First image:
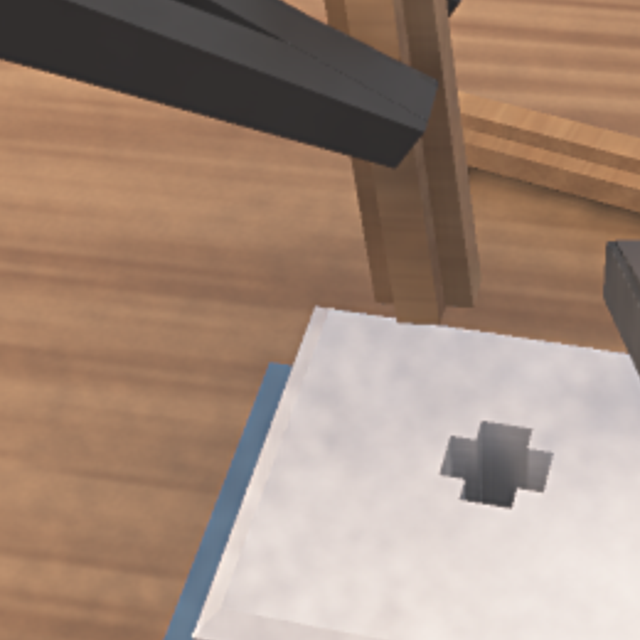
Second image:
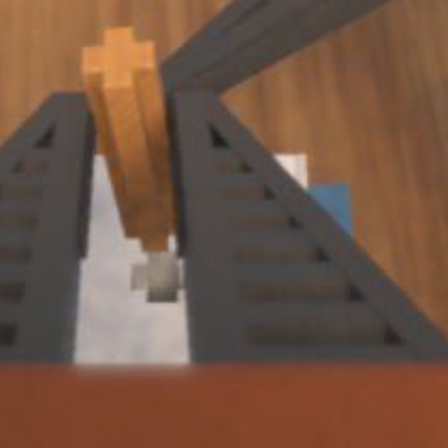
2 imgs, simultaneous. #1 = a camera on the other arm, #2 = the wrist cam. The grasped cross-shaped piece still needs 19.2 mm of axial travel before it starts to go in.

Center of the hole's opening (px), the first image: (496, 463)
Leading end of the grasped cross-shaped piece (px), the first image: (428, 293)
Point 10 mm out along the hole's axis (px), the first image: (496, 383)
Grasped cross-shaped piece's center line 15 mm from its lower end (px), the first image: (405, 137)
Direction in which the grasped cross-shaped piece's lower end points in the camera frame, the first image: [0.17, 0.76, 0.63]
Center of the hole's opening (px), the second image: (162, 276)
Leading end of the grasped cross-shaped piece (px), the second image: (155, 226)
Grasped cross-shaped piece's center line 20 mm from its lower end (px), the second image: (136, 139)
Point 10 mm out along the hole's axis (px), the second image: (159, 234)
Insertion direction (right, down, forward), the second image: [0.06, 0.65, 0.76]
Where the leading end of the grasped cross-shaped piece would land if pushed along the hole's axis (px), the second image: (161, 308)
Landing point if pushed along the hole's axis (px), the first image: (434, 453)
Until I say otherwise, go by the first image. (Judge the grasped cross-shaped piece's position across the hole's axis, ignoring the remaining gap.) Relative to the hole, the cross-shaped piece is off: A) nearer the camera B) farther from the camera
B
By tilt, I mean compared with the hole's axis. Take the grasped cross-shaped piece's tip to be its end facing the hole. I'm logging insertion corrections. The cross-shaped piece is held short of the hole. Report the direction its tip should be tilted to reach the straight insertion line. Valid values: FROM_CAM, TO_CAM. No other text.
FROM_CAM
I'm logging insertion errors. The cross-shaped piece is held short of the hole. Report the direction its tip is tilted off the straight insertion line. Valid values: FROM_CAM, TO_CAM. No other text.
TO_CAM
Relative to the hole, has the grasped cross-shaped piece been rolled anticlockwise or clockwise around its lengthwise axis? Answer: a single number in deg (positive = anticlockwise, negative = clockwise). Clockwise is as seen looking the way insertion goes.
2
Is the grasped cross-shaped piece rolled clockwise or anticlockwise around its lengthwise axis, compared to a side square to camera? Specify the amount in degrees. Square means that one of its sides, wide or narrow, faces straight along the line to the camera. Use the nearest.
17° clockwise
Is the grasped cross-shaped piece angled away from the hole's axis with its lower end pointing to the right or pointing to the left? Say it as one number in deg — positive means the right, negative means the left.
5
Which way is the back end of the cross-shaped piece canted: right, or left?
It's canted left.
